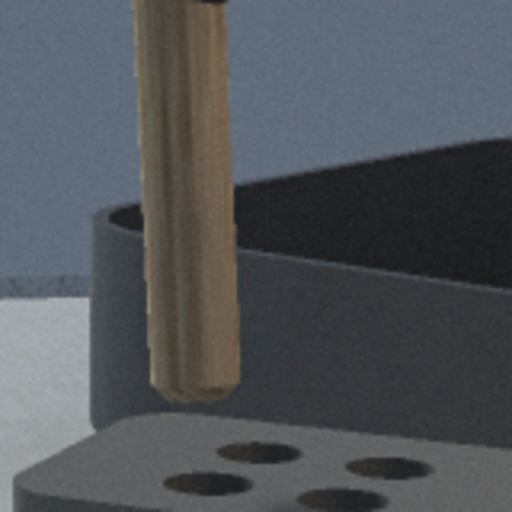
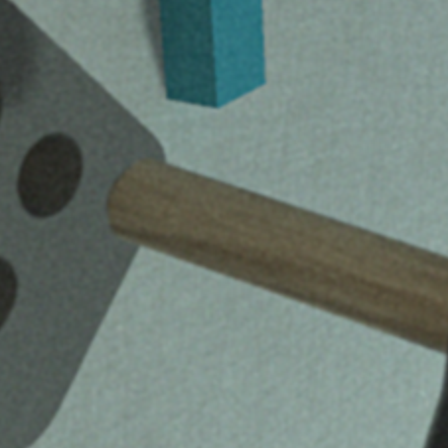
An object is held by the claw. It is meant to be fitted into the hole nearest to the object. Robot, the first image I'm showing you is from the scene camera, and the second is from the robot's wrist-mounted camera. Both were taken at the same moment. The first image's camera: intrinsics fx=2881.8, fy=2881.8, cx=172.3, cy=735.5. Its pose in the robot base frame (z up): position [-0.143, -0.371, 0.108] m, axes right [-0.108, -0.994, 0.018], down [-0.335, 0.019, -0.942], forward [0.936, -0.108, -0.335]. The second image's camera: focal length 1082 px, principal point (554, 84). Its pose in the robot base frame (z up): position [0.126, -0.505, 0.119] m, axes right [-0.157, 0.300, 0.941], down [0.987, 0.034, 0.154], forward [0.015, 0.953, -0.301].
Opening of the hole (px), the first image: (208, 483)
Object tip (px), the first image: (196, 398)
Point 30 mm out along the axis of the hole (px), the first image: (215, 194)
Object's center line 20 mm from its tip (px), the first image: (188, 202)
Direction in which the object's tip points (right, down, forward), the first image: [0.05, 0.97, 0.24]
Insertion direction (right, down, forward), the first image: [-0.02, 0.94, 0.33]
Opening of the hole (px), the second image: (51, 175)
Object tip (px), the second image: (125, 194)
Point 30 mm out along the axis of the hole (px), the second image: (286, 227)
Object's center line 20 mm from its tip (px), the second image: (284, 249)
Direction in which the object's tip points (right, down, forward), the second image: [-0.93, -0.26, 0.25]
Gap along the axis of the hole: 8.9 mm
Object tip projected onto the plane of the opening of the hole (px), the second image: (59, 179)
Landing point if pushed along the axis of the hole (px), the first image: (194, 482)

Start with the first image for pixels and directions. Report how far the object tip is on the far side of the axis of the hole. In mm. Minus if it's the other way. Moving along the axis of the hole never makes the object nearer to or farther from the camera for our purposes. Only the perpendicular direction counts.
0.4

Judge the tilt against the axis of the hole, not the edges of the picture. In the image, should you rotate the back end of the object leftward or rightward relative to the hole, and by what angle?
Rightward, 3.7°

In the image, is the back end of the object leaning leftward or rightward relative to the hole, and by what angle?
Leftward, 3.7°

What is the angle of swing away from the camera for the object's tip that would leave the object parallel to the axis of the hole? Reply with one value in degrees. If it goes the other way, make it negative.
5.8
